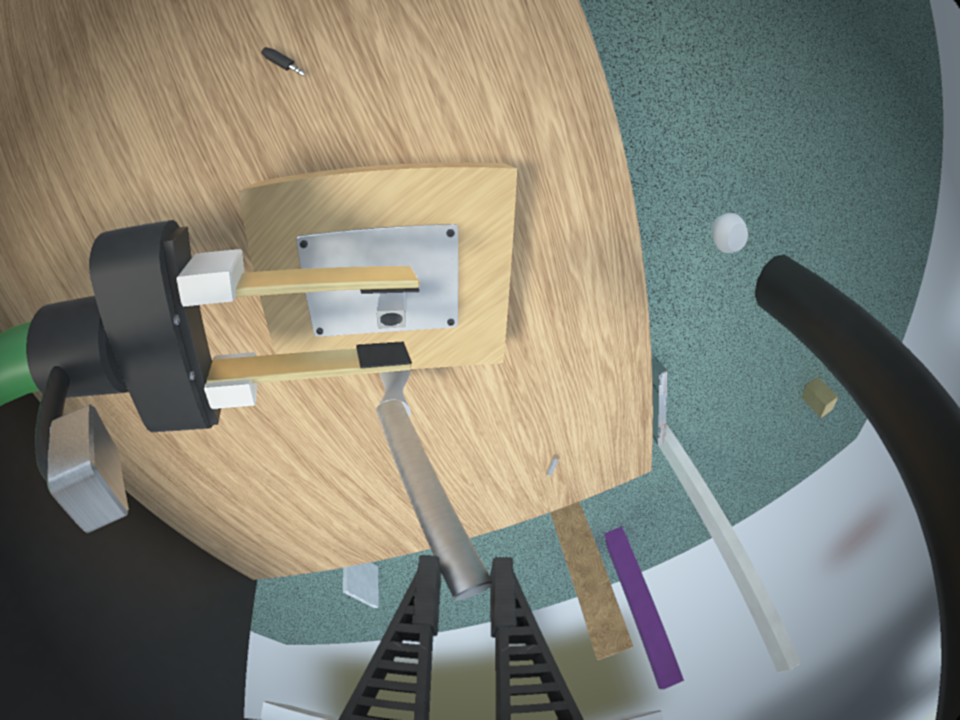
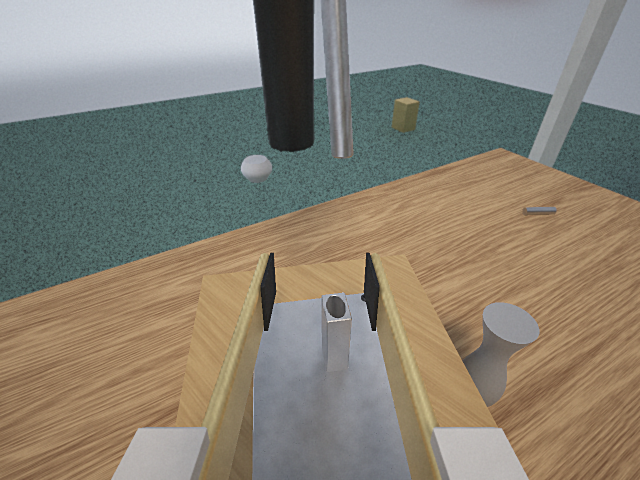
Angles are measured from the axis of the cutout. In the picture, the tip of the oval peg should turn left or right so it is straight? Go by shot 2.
left

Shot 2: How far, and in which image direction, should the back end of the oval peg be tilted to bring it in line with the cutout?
5° to the right

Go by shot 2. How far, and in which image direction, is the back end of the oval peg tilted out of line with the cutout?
5° to the left

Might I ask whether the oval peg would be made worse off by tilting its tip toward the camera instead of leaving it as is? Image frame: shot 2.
Yes

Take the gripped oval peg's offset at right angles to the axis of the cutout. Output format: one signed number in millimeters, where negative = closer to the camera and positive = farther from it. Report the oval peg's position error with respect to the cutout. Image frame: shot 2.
2

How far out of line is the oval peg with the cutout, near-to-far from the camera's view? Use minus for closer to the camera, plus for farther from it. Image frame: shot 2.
+2 mm

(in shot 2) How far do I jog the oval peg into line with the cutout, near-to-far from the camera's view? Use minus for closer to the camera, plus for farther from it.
-2 mm
